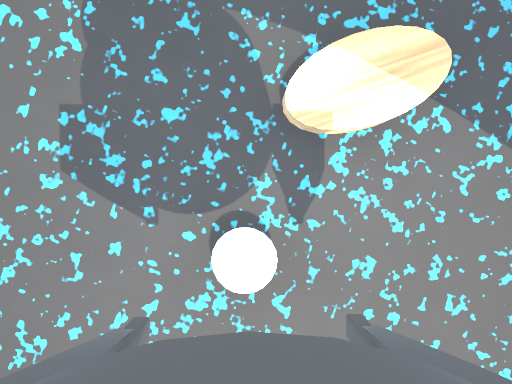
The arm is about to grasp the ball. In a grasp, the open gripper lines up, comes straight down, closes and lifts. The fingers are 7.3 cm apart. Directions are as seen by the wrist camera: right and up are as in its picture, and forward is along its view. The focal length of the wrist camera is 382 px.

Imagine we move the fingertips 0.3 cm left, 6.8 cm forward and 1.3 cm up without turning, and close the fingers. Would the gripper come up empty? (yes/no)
no

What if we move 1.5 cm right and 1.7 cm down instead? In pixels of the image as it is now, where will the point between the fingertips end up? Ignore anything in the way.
[289, 373]

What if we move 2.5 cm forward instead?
[249, 306]

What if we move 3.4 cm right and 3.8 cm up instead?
[340, 224]

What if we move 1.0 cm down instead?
[248, 354]
